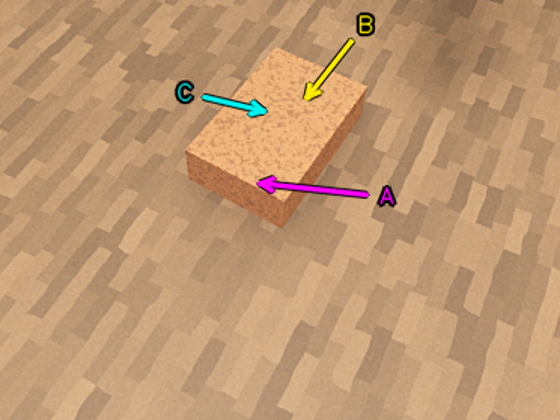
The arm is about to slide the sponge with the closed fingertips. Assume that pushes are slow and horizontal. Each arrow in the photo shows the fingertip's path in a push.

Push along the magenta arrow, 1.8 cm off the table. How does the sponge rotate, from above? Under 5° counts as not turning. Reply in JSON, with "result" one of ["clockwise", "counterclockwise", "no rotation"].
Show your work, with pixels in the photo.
The push goes from [366, 194] to [260, 183].
In the photo, it goes mostly left.
The center of mass is at [278, 132]. Projected to the push's height, it's at [279, 126].
The push's line passes below the center of mass.
Pushing left, below the center of mass, turns it clockwise.
Answer: {"result": "clockwise"}
